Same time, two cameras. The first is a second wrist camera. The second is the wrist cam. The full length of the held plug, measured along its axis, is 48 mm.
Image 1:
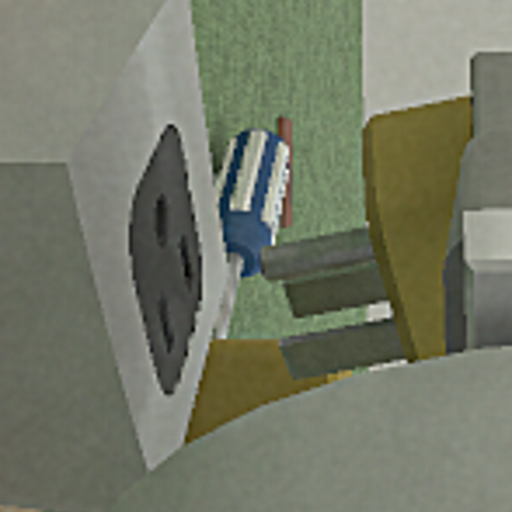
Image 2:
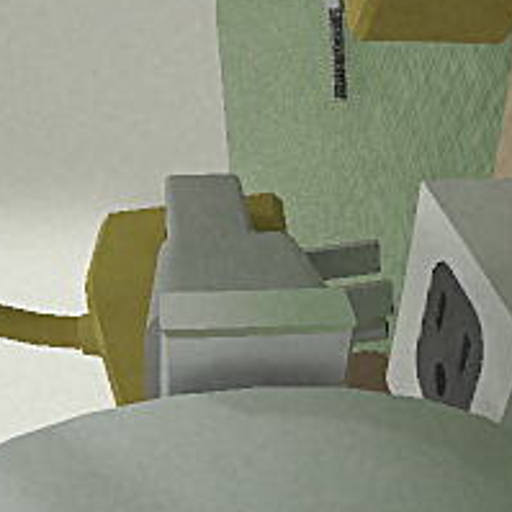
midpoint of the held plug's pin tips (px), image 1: (275, 299)
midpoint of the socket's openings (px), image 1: (170, 259)
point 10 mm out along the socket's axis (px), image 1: (248, 260)
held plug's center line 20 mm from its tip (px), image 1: (424, 270)
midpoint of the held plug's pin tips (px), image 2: (386, 299)
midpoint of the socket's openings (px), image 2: (445, 355)
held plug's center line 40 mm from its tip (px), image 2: (159, 327)
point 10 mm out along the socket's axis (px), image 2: (393, 359)
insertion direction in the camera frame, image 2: [1.00, -0.02, 0.03]
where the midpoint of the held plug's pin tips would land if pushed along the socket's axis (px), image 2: (448, 296)
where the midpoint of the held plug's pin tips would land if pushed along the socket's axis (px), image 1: (189, 298)

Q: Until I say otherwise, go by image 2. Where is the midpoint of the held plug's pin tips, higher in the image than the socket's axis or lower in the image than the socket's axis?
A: higher

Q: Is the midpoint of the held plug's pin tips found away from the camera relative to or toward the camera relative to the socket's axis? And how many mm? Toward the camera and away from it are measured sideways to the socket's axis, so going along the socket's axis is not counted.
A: toward, 2.6 mm

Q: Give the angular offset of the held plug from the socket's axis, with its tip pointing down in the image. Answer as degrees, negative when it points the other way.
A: -4.5

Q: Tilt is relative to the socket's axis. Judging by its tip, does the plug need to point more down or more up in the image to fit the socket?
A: down

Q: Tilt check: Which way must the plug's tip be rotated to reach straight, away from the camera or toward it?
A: The tip must be rotated 10.1° away from the camera.

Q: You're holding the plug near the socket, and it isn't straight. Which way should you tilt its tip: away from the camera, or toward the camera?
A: away

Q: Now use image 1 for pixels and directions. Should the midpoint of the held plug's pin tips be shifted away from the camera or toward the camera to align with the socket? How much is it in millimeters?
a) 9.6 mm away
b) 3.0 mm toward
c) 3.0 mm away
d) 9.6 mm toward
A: d
